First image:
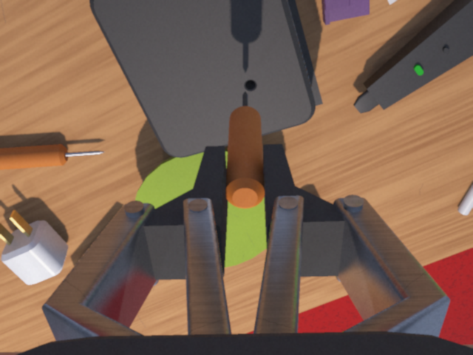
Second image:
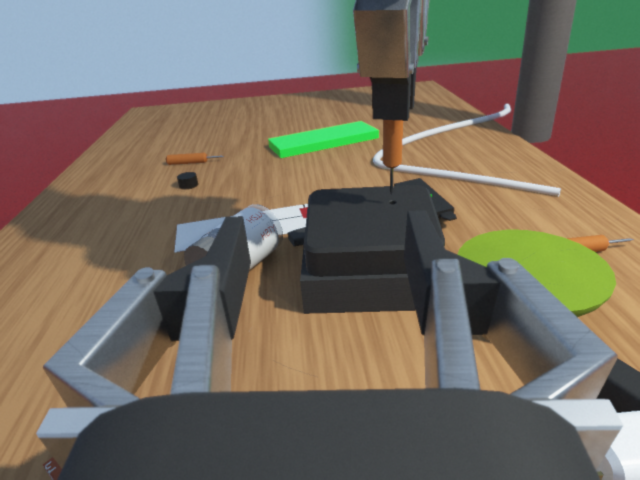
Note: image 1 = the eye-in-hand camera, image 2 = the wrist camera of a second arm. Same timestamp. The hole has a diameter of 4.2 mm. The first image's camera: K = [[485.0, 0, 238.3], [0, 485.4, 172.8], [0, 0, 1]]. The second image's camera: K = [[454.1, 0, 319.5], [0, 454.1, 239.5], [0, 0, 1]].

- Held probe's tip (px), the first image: [245, 91]
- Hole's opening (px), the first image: [250, 85]
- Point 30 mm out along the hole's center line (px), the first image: [251, 124]
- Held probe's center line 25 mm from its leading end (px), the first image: [245, 125]
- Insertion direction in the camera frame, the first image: [0.01, -0.59, 0.81]
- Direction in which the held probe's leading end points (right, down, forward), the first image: [0.01, -0.59, 0.81]
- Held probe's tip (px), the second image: [391, 194]
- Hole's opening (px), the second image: [392, 202]
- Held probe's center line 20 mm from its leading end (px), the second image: [392, 165]
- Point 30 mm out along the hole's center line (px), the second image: [393, 157]
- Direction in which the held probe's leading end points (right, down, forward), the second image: [0.07, 0.81, 0.59]
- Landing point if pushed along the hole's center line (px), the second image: [391, 203]
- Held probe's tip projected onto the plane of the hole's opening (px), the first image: [245, 84]
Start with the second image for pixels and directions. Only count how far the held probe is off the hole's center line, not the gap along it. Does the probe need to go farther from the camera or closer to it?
Farther from the camera, by 1.9 mm.
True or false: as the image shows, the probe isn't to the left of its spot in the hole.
False
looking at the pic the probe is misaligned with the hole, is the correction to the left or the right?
to the right
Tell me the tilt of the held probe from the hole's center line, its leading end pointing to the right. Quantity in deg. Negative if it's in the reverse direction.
0
